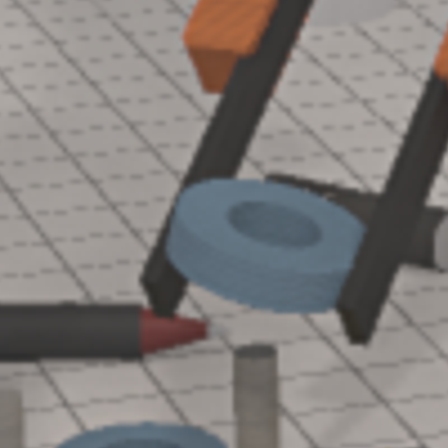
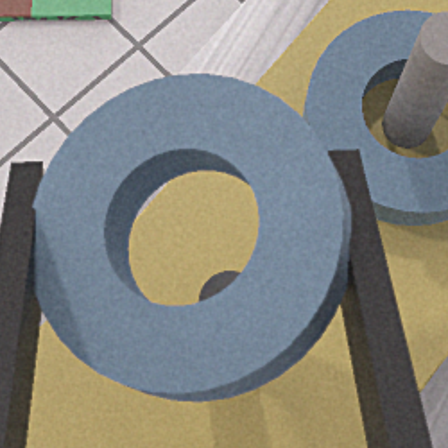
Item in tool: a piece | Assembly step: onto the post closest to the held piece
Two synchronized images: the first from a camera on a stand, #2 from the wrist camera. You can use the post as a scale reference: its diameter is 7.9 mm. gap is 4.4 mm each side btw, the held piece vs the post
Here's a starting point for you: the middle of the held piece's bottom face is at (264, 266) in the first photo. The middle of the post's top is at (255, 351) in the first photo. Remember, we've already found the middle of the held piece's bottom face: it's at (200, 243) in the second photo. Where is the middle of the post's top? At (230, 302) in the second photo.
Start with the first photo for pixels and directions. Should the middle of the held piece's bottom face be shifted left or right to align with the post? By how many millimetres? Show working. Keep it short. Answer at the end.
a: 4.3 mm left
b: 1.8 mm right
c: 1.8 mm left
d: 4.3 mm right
Bottom at (264, 266), post at (255, 351)
Gap along the axis ≈ 17.0 mm
Pushed straight on, it lands at (266, 360)
Its miss has a component of 10.7 px right
Scale that way ≈ 5.83 px/mm
Offset = 10.7 / 5.83 = 1.8 mm
So: c
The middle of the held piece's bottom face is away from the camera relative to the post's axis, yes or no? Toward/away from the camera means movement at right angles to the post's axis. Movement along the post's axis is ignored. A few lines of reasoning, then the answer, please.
Bottom at (264, 266), post at (255, 351)
Gap along the axis ≈ 17.0 mm
Pushed straight on, it lands at (266, 360)
Its miss has a component of 9.1 px toward the camera
Scale that way ≈ 2.06 px/mm
Offset = 9.1 / 2.06 = 4.4 mm
So: No
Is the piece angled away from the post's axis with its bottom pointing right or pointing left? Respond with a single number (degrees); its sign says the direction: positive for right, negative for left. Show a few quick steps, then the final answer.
Bottom at (264, 266)
10 mm back along its center line: (276, 214)
If it were straight, that would be at (262, 210)
The difference has a component of 13.9 px right
At about 5.93 px/mm, that's 13.9 / 5.93 = 2.3 mm
Its top leans asin(2.3 / 10) = 13° that way, so its bottom points left
So: -13
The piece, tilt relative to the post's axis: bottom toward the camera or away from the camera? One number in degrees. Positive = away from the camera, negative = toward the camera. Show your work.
If it were straight, the piece would be seen about 71° from end-on
It's seen about 64° from end-on
Its top leans 71 - 64 = 7° toward the camera, so its bottom points away from the camera
So: +7
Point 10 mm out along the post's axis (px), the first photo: (254, 296)
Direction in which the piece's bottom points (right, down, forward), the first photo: [-0.23, 0.89, 0.40]
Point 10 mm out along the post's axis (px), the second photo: (232, 284)
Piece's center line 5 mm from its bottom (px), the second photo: (188, 232)
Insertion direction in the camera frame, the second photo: [-0.01, 0.37, 0.93]
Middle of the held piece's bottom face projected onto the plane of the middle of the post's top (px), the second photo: (200, 277)
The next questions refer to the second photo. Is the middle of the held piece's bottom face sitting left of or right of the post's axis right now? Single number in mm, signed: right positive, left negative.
-3.7
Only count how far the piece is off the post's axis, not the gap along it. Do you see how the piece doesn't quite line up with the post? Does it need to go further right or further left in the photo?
It needs to go further right.
